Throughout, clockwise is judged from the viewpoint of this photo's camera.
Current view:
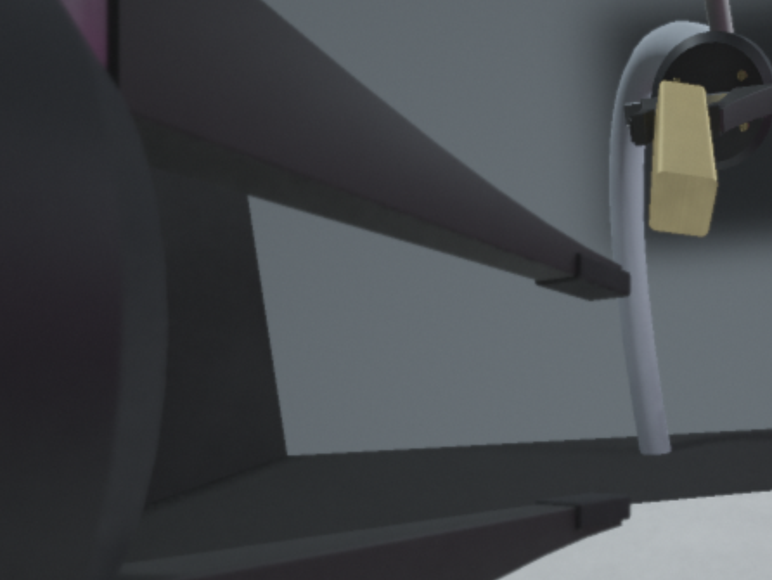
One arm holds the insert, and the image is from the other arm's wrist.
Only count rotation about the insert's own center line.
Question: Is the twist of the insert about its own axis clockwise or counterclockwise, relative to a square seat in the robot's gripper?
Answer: Clockwise
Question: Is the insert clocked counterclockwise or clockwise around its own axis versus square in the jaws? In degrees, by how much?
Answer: 17° clockwise
